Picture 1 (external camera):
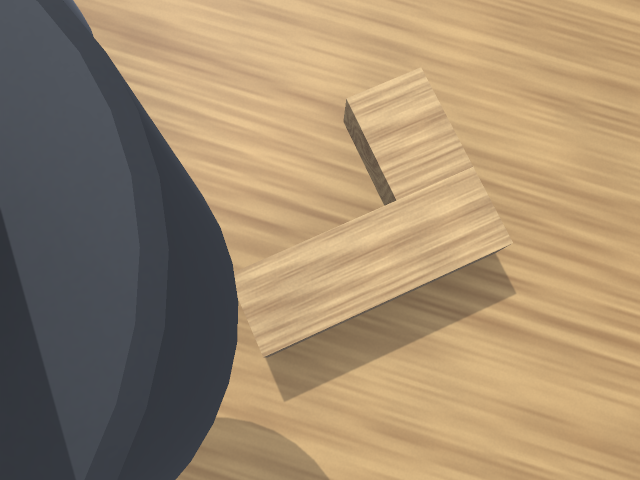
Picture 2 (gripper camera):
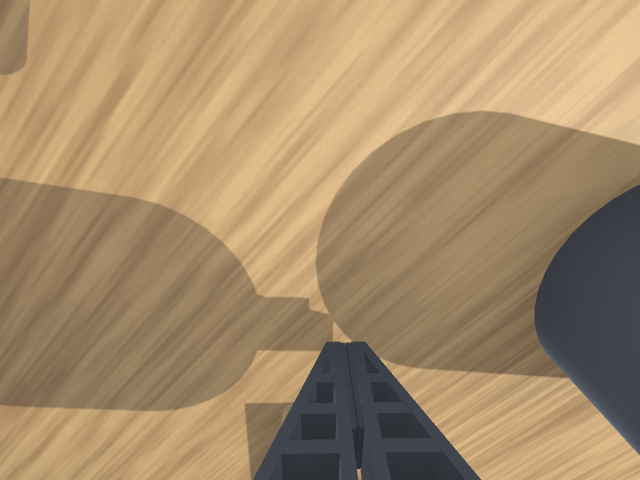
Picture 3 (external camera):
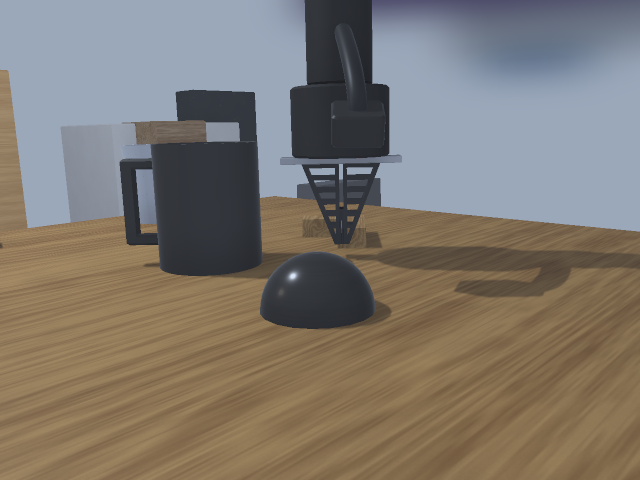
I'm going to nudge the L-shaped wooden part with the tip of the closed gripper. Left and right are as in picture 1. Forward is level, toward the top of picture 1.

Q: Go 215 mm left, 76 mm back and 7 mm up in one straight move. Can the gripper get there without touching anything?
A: No
